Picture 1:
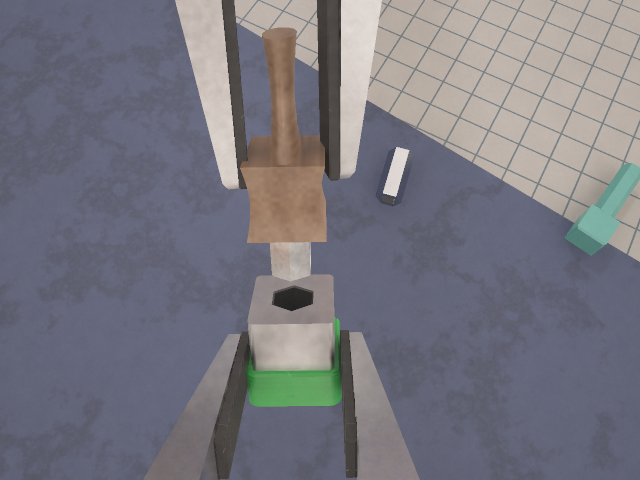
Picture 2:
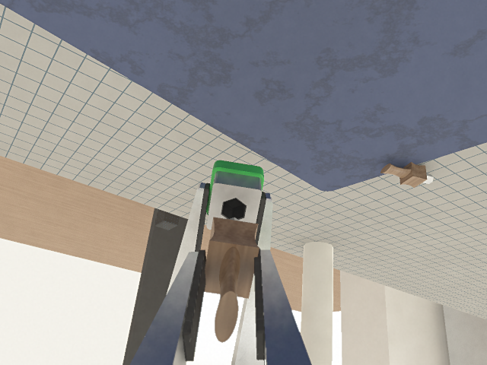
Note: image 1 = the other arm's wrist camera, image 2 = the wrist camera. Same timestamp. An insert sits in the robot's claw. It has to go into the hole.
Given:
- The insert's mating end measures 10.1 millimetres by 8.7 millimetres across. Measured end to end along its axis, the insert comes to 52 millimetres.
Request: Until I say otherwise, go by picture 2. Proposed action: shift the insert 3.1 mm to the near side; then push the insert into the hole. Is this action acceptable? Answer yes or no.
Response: Yes. It's already straight, so go ahead.
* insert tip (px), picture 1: (291, 270)
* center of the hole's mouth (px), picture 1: (292, 297)
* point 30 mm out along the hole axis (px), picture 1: (286, 182)
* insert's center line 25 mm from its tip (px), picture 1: (286, 167)
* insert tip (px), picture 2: (232, 227)
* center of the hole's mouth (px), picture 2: (233, 210)
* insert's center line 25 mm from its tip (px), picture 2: (230, 263)
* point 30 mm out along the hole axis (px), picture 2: (230, 248)
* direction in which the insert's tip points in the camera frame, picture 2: [0.01, -0.38, 0.92]
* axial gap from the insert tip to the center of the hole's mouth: 9.5 mm
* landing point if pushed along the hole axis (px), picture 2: (233, 216)
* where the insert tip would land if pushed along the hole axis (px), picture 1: (293, 304)
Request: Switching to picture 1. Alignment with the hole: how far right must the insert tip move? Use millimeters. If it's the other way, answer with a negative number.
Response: -0.1
